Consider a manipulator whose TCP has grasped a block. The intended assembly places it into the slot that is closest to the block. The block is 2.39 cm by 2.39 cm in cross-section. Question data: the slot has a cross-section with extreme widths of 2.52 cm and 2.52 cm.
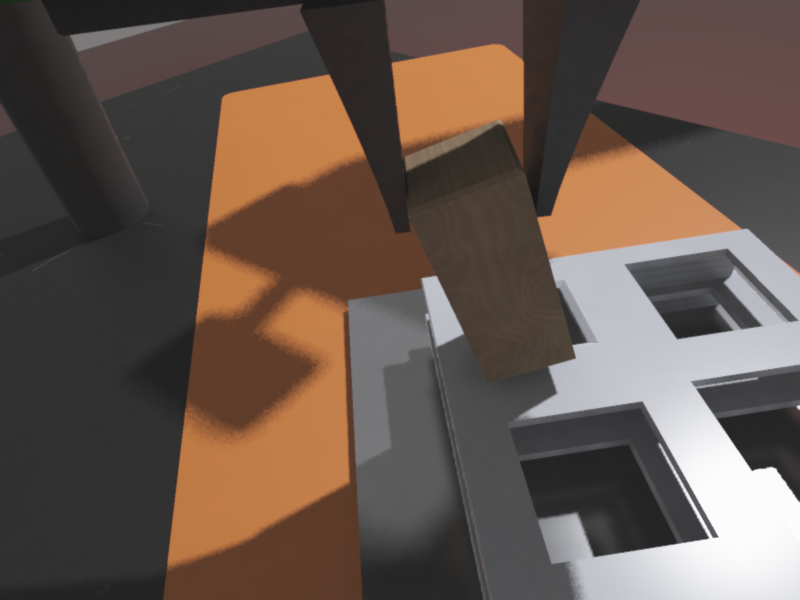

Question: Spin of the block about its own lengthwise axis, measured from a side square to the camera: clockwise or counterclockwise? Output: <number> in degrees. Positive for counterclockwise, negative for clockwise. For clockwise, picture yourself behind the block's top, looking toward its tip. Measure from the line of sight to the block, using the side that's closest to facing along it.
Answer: -3
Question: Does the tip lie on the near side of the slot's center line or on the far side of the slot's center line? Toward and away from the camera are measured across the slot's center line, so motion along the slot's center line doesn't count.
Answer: near side
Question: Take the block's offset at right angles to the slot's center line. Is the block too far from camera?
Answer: No
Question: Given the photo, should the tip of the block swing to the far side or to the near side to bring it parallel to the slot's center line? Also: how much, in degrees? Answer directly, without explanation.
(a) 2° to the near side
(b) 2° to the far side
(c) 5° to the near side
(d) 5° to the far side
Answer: c
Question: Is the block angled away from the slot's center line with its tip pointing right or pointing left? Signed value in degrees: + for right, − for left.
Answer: 15
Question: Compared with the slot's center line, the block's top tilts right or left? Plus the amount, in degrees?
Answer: left, 15°
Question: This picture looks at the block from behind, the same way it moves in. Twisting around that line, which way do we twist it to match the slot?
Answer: Counterclockwise.
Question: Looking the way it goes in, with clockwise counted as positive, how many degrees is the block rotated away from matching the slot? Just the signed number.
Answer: +4
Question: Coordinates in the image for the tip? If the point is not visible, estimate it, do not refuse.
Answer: [522, 340]
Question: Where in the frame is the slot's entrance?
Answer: [533, 316]
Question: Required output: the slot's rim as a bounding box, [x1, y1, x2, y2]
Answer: [484, 284, 589, 352]
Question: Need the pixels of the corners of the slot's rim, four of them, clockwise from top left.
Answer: [484, 295], [560, 284], [589, 339], [503, 352]
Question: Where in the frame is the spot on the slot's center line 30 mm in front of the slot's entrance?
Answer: [540, 236]
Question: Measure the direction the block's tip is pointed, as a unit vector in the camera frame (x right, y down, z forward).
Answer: [0.38, 0.67, 0.64]
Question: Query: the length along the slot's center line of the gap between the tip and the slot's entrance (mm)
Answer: 5 mm
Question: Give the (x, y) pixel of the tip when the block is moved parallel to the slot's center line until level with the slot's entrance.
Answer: [521, 352]
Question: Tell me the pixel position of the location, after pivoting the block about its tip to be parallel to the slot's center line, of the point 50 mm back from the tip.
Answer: [533, 184]
